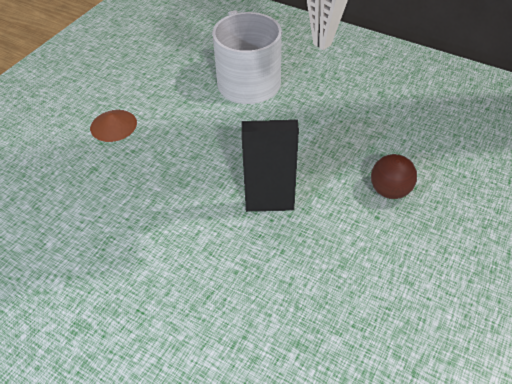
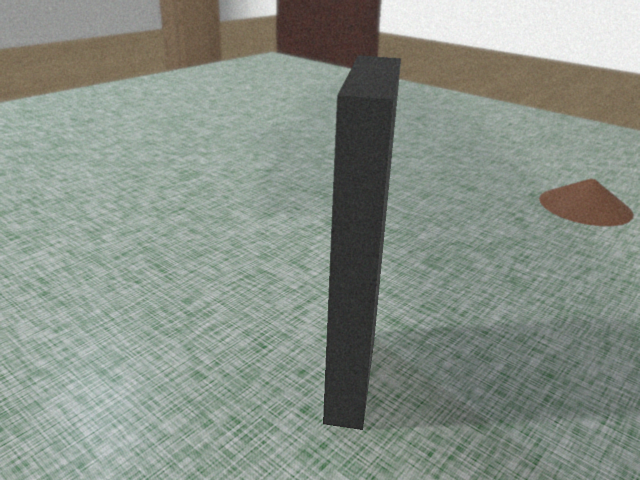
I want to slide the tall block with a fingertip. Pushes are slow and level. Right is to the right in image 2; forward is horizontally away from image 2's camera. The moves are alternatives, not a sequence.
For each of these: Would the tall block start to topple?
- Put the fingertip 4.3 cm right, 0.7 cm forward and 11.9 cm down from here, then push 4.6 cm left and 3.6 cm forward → Yes
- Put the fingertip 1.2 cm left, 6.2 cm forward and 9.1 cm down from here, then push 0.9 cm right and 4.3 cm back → Yes
